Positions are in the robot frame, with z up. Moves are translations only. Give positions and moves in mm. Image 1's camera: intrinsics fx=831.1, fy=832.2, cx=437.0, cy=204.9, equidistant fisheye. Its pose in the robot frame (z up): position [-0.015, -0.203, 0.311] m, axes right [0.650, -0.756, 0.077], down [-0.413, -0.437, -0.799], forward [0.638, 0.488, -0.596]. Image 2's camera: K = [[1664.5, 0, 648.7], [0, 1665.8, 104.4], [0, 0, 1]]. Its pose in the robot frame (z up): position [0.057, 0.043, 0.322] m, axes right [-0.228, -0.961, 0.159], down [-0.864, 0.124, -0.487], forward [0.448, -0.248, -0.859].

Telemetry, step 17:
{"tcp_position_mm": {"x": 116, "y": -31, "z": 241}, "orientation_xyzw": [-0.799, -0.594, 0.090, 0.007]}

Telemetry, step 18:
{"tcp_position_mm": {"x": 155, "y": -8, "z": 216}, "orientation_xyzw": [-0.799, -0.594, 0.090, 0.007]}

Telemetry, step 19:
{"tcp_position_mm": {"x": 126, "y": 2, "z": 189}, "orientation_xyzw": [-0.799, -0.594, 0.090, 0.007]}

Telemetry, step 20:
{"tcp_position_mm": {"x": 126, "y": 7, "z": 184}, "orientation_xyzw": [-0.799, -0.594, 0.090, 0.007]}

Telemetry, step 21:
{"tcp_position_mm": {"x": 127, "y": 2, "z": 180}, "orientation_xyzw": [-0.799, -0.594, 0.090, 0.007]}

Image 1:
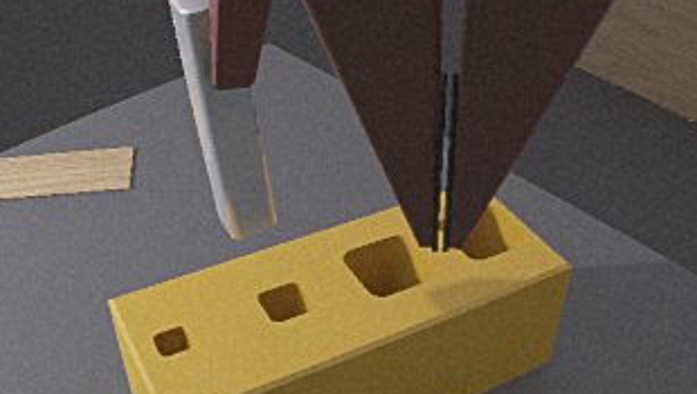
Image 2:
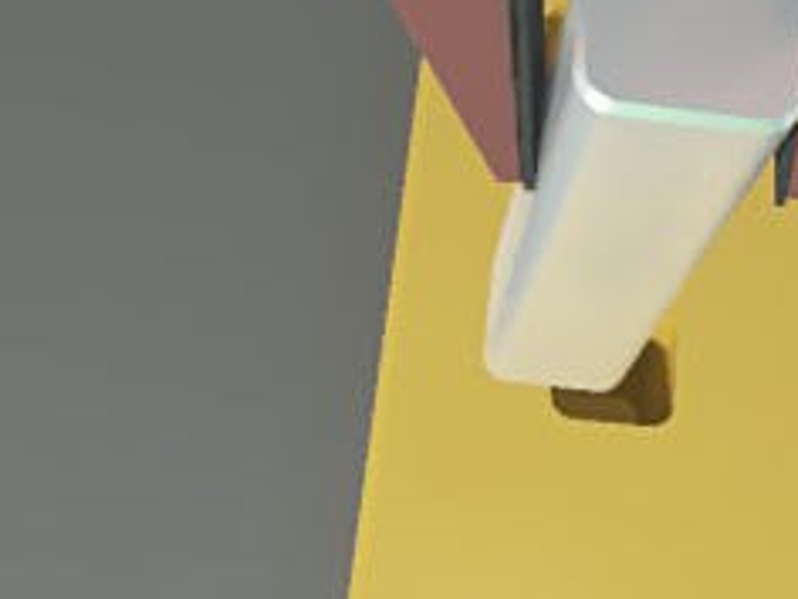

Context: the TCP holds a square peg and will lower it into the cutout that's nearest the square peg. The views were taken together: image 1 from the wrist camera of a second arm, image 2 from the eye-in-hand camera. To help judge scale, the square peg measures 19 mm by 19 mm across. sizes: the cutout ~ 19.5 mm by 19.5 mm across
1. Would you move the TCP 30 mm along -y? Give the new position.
{"x": 127, "y": -28, "z": 180}
